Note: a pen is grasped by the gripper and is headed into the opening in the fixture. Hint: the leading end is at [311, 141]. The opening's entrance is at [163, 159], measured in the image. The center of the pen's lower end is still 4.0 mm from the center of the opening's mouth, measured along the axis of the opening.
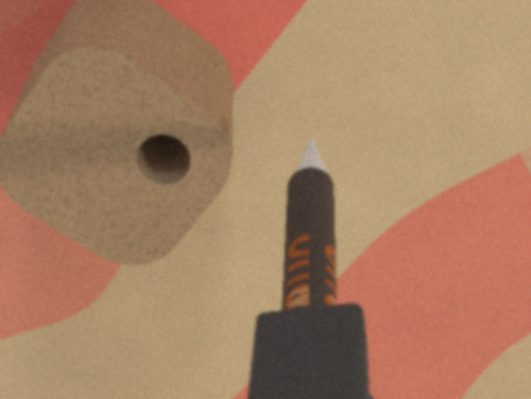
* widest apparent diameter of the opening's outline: 55 px
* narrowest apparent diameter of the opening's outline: 50 px
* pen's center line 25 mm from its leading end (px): [310, 207]
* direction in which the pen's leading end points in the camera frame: [0.01, -0.64, 0.77]
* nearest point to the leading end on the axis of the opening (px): [162, 168]
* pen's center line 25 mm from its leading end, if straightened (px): [319, 199]
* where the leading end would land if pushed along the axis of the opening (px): [310, 132]
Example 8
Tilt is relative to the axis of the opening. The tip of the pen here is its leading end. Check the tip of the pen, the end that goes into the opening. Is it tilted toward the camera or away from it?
Toward the camera
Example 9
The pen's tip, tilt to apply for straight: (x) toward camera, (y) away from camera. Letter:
y
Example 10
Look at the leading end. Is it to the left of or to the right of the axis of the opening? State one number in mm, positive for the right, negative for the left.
29
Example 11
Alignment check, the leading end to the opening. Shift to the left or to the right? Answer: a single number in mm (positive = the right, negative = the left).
-29
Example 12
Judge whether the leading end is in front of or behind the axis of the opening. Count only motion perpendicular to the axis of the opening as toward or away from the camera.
in front
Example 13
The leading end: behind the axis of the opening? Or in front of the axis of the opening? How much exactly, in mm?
6 mm in front
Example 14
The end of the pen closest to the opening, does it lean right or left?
It leans right.
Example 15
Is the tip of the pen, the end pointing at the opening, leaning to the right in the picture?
Yes
